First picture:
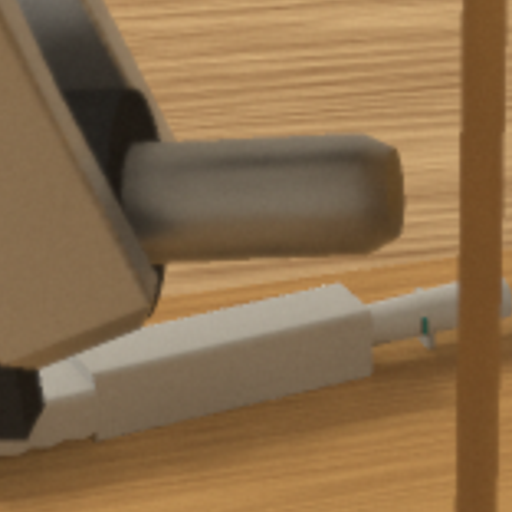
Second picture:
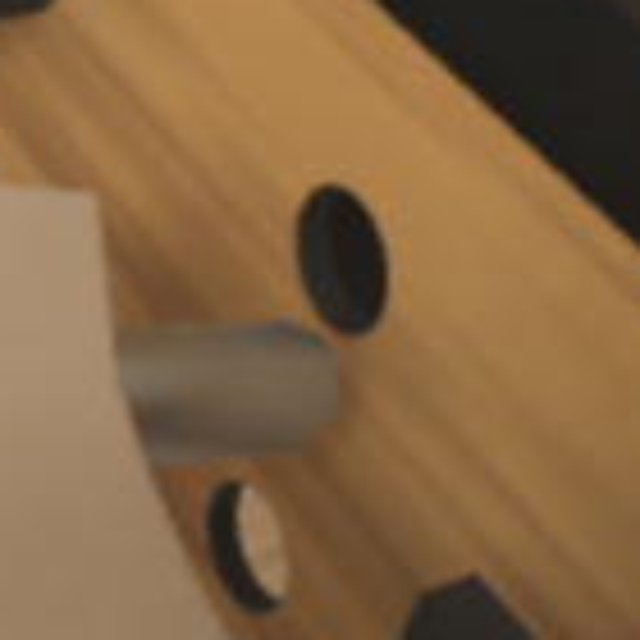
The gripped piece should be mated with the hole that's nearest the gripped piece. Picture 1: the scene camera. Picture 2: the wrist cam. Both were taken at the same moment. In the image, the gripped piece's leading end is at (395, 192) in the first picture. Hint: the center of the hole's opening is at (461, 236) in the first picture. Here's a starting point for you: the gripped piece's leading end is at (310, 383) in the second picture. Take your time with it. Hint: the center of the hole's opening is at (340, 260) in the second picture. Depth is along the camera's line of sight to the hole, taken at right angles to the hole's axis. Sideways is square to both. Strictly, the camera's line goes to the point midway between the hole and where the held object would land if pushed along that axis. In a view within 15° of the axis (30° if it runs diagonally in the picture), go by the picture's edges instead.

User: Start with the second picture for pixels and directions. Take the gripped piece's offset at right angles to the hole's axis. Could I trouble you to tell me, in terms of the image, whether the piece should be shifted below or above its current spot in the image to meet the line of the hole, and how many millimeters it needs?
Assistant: Above, 7.4 mm

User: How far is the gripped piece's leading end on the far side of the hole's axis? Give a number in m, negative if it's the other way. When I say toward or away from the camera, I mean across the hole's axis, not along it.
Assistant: -0.0003

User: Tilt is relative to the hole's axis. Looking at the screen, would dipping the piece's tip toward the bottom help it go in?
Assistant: No

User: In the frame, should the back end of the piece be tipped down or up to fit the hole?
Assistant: down
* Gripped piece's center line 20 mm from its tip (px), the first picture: (130, 204)
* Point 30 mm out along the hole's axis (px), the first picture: (61, 230)
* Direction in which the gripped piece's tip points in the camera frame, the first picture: [0.99, -0.04, -0.15]
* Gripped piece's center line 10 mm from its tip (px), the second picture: (177, 393)
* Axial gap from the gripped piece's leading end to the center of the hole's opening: 0.0048 m
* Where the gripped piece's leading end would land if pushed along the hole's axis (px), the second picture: (370, 365)
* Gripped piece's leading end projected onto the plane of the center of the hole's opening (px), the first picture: (462, 193)
